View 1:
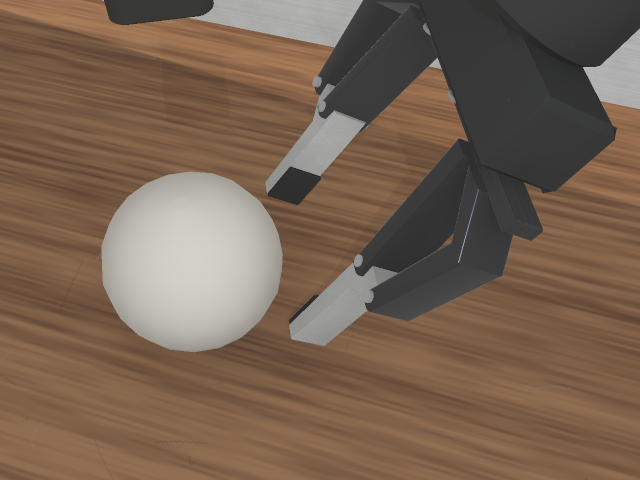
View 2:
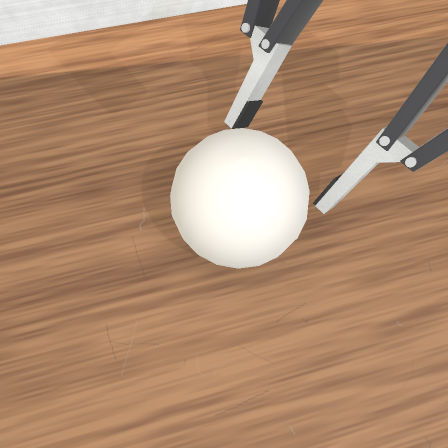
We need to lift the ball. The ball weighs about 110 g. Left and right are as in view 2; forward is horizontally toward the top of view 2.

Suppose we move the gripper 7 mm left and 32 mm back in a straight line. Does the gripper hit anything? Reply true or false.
true
